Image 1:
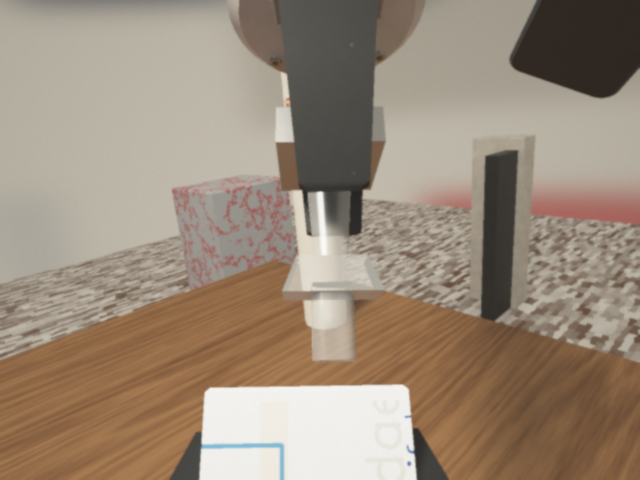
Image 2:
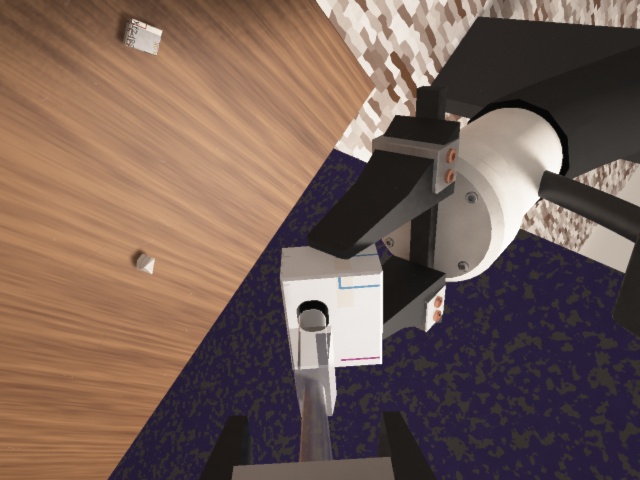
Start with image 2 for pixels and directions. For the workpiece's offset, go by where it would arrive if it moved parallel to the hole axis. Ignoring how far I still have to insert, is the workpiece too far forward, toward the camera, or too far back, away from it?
It's too far forward.
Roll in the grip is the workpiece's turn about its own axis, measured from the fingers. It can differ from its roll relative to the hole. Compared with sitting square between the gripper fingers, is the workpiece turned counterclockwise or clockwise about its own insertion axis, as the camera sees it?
Counterclockwise
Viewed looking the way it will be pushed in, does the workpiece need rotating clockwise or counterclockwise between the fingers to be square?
clockwise
